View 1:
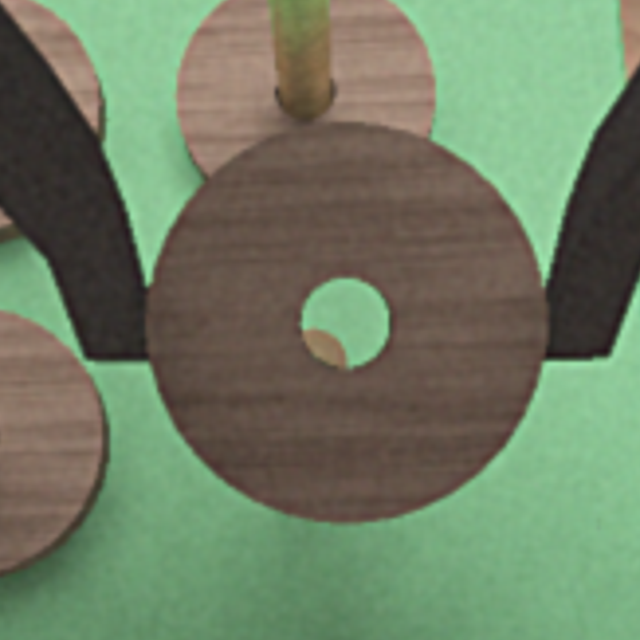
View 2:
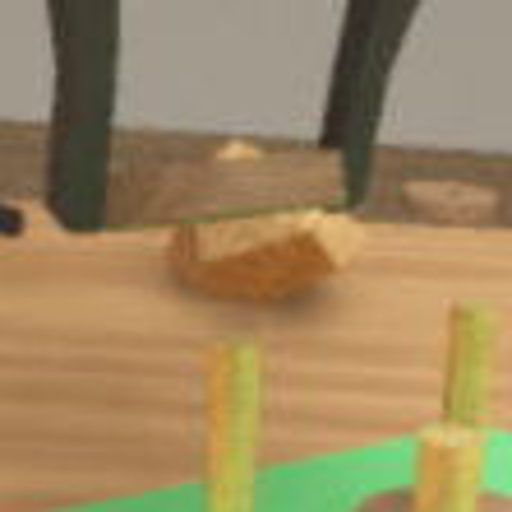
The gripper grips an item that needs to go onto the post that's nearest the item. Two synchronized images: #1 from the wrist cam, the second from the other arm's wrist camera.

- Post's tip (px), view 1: (312, 362)
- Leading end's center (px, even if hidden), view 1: (345, 322)
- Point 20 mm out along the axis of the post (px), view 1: (306, 310)
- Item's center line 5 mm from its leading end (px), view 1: (346, 324)
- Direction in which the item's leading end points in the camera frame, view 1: [0.01, -0.05, 1.00]
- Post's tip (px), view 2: (234, 339)
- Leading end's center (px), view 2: (217, 219)
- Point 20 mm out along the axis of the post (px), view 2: (239, 180)
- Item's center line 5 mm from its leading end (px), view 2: (212, 177)
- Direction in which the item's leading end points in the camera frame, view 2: [0.11, 0.98, 0.14]
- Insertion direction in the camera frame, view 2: [-0.03, 0.94, 0.34]
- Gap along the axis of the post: 15.5 mm
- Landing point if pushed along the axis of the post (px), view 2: (213, 342)
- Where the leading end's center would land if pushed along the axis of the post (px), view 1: (345, 362)

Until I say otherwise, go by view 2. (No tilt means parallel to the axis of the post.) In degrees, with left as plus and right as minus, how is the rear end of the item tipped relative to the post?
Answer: +8°

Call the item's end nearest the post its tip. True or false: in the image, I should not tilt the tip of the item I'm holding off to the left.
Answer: False

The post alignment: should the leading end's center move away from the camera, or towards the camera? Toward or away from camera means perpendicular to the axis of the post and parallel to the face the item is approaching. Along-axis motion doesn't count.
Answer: Away

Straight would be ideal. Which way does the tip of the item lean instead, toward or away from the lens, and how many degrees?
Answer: Toward the lens, 12°
